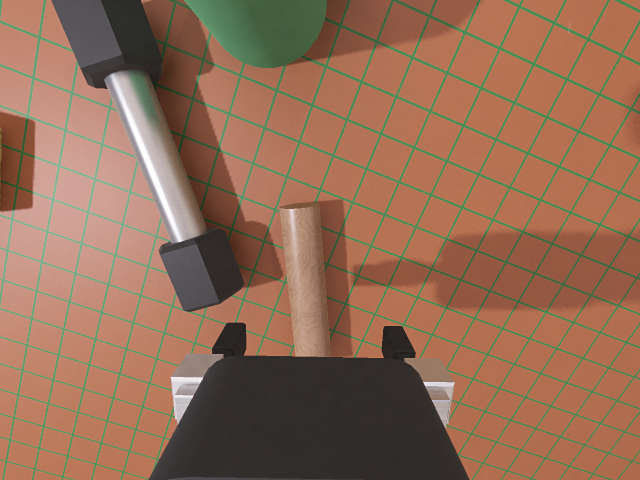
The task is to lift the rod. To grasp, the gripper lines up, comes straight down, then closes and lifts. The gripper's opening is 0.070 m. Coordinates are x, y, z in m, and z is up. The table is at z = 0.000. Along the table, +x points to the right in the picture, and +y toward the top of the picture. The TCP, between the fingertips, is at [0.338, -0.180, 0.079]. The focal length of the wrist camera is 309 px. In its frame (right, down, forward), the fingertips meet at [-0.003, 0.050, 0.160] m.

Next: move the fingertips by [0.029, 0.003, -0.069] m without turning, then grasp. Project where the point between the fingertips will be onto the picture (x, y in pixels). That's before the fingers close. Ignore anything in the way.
[355, 282]

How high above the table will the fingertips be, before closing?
0.010 m

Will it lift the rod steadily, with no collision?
No

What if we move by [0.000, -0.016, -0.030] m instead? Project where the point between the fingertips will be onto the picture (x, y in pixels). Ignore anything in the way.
[315, 334]

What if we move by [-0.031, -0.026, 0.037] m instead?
[240, 440]

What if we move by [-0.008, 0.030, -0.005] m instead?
[297, 279]

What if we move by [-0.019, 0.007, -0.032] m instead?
[284, 299]

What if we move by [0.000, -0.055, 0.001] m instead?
[314, 426]

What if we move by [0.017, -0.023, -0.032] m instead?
[342, 342]

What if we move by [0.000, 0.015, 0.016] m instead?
[313, 328]

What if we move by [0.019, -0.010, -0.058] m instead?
[342, 305]
